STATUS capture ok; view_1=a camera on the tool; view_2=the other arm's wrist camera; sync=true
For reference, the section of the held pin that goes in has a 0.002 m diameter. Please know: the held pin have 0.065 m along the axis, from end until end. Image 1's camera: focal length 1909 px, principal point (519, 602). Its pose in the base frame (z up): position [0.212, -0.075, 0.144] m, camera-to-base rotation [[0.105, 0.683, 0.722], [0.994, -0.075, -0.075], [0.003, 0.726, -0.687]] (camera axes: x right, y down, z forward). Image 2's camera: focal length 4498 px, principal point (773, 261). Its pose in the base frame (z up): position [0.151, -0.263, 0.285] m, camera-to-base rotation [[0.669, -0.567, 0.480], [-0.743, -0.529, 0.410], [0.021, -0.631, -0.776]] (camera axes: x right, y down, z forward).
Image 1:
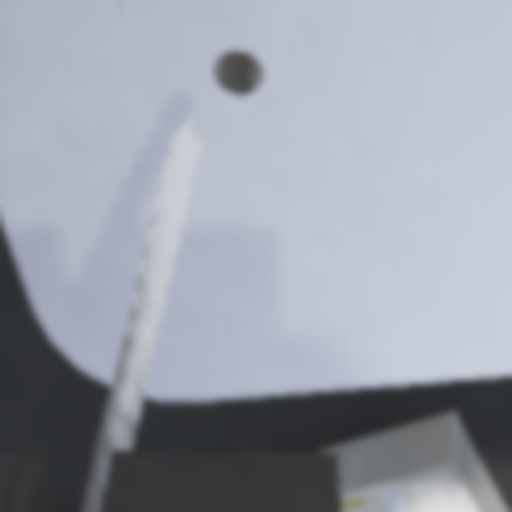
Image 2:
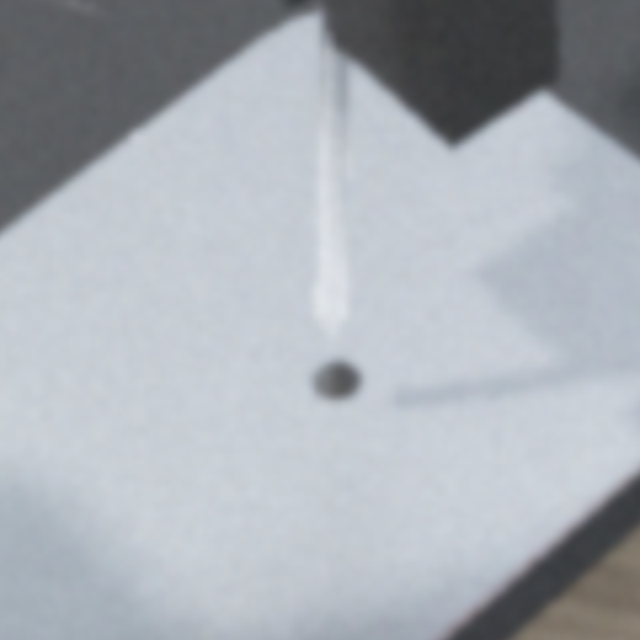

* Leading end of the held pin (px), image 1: (192, 118)
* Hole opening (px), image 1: (238, 73)
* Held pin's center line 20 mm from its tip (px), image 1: (148, 301)
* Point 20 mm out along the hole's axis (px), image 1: (209, 229)
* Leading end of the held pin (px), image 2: (331, 337)
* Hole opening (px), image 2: (337, 380)
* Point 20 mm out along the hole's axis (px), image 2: (322, 211)
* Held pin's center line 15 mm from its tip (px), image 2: (333, 205)
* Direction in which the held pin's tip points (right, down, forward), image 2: [-0.08, 0.64, 0.77]
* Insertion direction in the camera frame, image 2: [-0.02, 0.63, 0.78]
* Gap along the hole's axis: 9 mm
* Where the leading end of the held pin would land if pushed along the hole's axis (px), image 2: (338, 410)
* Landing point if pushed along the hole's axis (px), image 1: (206, 53)
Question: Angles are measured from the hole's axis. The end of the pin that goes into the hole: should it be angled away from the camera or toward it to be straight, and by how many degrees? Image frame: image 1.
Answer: Away from the camera, 3°
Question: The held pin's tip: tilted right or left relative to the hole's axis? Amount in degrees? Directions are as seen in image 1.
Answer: 1° right
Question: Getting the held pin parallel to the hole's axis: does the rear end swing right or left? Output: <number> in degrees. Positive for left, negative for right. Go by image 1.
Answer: -1
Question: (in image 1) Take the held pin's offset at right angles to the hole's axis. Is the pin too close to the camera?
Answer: Yes.
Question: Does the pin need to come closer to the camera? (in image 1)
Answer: No.
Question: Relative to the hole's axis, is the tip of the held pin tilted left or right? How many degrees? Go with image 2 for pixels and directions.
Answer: 4° left
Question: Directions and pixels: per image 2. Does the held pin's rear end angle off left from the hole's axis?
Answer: No
